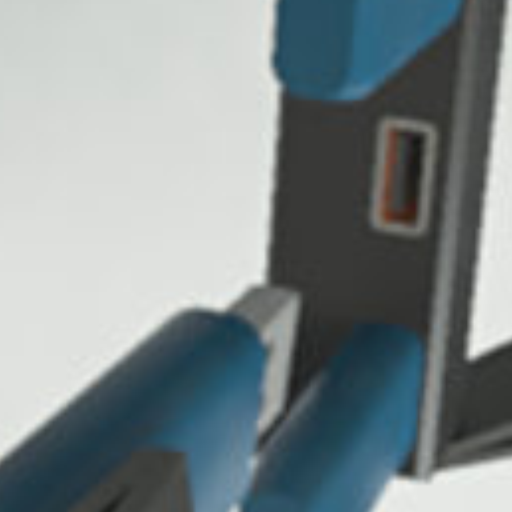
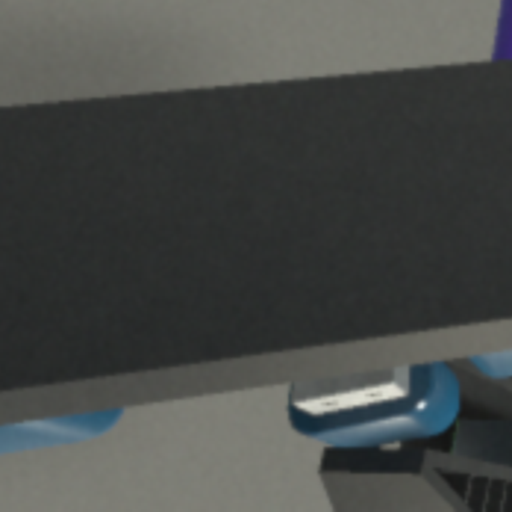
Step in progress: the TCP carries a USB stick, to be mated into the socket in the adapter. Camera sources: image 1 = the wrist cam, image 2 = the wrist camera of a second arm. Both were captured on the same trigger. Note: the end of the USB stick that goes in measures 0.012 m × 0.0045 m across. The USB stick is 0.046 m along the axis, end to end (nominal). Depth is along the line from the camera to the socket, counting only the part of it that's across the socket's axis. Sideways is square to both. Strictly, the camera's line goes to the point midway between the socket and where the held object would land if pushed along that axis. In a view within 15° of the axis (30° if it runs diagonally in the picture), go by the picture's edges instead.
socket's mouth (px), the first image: (403, 177)
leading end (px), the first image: (267, 346)
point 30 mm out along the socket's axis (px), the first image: (306, 285)
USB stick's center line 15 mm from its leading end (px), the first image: (188, 426)
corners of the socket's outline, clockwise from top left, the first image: (388, 125), (428, 131), (418, 227), (379, 221)
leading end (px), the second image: (344, 373)
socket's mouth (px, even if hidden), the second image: (220, 316)
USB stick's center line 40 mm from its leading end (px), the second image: (397, 407)
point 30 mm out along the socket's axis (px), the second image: (308, 364)
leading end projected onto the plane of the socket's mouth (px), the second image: (241, 314)
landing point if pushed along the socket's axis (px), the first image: (402, 191)

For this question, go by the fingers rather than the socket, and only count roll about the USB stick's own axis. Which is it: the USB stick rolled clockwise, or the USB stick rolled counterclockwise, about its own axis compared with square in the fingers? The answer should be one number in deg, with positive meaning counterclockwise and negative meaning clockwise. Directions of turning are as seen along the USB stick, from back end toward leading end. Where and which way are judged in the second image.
-13

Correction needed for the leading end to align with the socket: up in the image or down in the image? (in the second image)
down

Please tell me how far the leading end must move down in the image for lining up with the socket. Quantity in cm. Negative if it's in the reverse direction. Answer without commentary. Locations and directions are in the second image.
0.09

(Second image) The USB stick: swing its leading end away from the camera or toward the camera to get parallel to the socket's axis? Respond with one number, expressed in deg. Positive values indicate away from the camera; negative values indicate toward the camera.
2

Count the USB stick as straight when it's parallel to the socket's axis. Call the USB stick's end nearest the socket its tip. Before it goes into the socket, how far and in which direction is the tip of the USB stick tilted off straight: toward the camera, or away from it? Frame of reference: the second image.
2° toward the camera

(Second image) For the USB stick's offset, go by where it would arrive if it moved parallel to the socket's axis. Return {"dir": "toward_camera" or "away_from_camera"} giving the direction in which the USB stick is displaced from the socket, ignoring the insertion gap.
{"dir": "toward_camera"}

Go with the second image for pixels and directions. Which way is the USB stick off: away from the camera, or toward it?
toward

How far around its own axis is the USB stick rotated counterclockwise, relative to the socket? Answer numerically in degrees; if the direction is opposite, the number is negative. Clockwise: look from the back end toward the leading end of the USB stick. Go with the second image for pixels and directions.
-3

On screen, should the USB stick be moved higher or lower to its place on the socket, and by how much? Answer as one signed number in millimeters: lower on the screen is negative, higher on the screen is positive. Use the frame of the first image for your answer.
+1.8 mm

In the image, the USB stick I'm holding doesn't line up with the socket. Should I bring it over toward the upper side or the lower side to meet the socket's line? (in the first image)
upper
